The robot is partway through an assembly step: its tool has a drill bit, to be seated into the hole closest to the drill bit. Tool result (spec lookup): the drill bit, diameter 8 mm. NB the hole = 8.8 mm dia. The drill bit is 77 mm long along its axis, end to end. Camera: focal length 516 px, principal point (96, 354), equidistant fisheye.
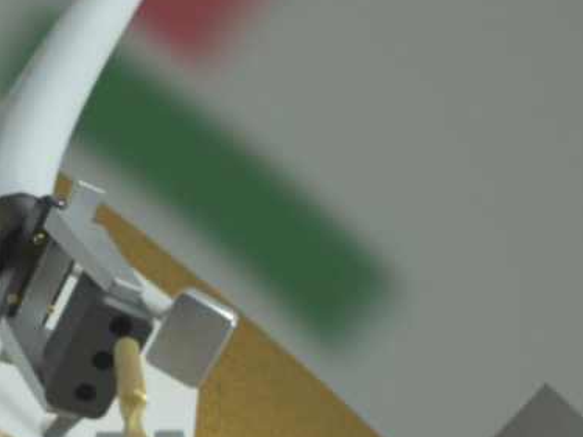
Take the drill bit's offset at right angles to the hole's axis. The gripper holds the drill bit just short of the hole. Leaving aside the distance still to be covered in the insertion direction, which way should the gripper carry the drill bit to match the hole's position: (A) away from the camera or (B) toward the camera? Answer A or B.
A
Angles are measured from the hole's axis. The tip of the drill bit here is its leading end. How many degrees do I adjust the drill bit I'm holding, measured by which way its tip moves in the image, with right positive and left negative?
-6°
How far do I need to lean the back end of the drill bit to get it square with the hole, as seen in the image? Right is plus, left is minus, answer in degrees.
6°
